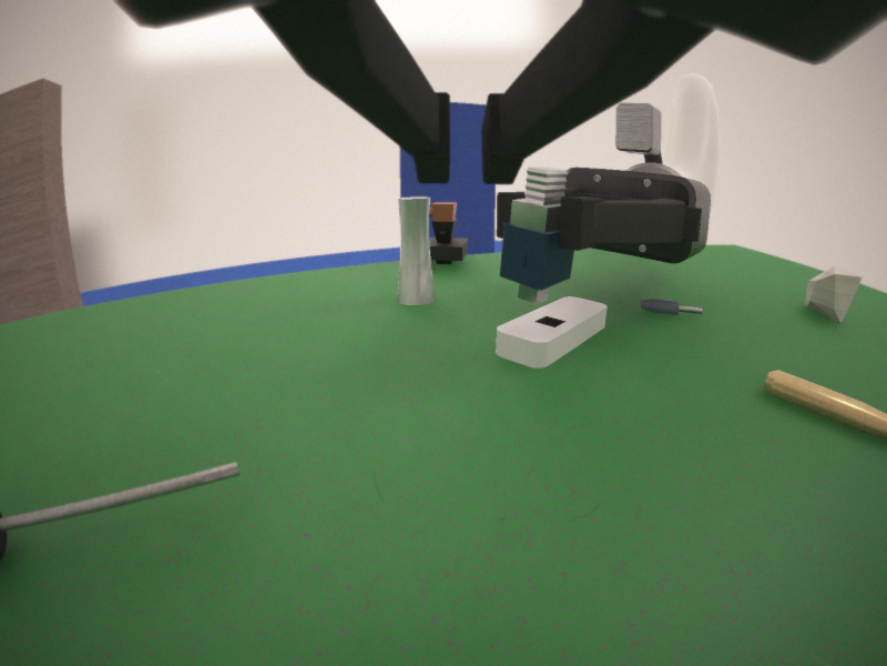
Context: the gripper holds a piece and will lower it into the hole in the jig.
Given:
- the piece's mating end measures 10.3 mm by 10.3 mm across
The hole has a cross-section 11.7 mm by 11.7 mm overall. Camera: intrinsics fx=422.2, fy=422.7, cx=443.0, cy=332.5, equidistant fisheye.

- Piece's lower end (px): (532, 298)
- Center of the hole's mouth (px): (550, 321)
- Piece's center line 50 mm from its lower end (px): (545, 192)
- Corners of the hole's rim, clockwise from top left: (534, 321), (546, 315), (566, 321), (555, 327)
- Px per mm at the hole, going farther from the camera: 0.7
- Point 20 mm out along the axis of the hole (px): (553, 281)
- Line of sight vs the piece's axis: 68 degrees
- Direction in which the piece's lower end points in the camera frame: [-0.04, 0.89, 0.46]
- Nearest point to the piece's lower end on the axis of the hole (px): (552, 297)
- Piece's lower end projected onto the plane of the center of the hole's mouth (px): (531, 323)
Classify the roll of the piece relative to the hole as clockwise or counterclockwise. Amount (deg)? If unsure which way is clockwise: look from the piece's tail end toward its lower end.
Clockwise, 2 degrees
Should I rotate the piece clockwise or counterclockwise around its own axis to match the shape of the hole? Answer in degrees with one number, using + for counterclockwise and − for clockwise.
2
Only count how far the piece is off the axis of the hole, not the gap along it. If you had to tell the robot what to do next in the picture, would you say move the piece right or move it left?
I'd say move it right.
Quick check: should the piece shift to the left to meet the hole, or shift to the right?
It should shift to the right.
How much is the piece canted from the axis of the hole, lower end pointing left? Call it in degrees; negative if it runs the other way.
4
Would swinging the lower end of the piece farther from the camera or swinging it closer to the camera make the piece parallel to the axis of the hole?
Closer
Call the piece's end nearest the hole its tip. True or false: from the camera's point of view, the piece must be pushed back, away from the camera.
True
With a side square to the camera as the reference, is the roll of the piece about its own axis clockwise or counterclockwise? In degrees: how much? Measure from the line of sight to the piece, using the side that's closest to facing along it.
Clockwise, 31 degrees
